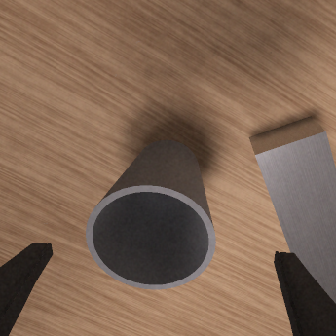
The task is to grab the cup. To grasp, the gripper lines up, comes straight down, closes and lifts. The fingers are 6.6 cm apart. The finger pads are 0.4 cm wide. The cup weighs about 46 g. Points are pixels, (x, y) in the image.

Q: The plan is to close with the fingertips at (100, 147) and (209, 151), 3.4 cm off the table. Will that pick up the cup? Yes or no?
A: No
